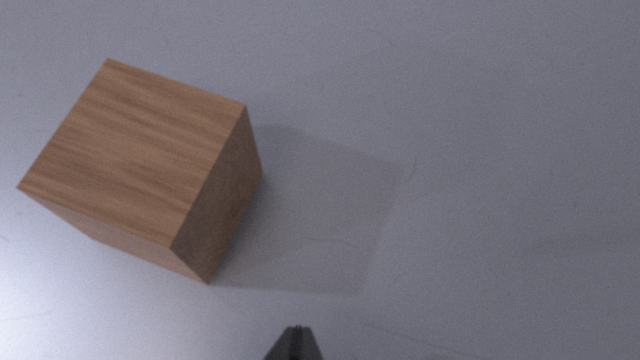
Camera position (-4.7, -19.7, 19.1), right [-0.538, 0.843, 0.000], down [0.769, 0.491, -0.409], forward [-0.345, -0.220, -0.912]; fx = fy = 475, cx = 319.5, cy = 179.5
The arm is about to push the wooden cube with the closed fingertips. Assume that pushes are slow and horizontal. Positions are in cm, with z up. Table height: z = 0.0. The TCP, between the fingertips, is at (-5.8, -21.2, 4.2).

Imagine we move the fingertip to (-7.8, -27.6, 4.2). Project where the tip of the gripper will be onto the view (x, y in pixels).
(174, 177)

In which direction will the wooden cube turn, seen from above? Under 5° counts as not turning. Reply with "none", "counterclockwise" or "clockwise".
none
